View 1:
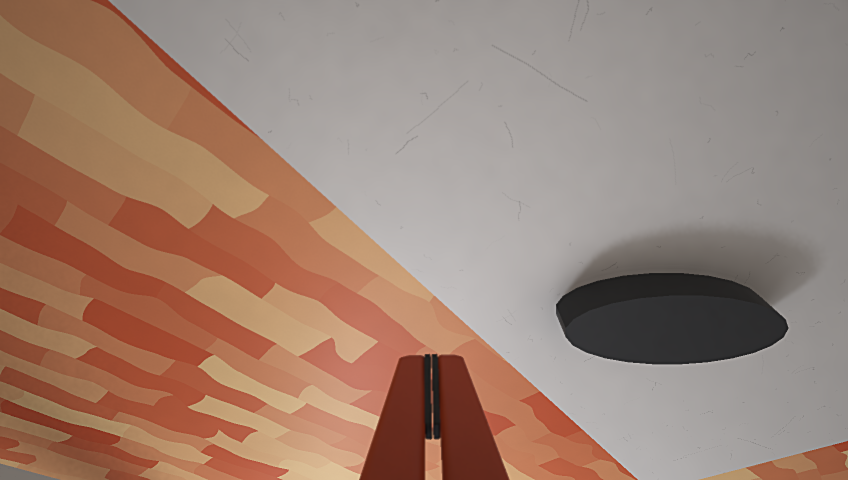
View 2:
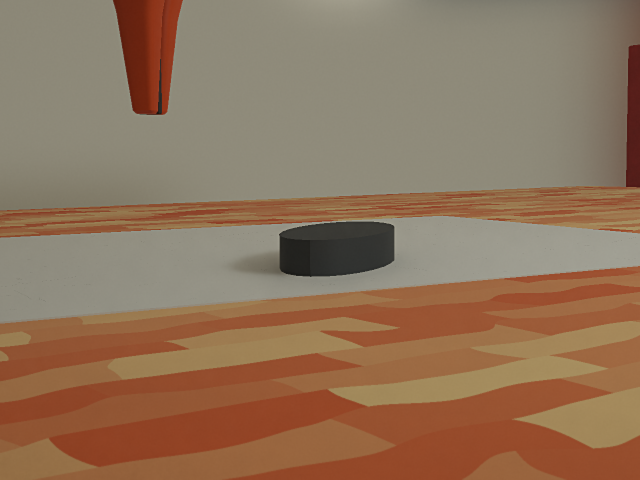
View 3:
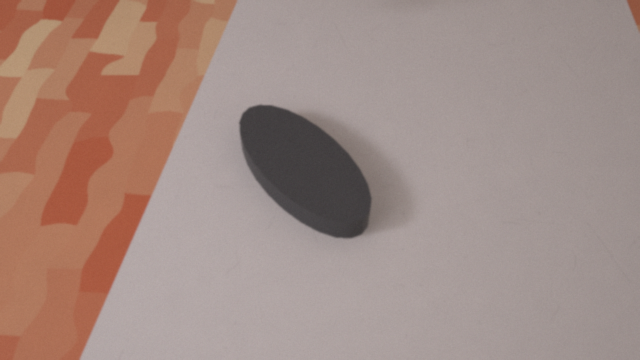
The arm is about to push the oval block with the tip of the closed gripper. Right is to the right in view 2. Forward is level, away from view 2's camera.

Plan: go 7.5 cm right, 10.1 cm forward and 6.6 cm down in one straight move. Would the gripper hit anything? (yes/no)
yes
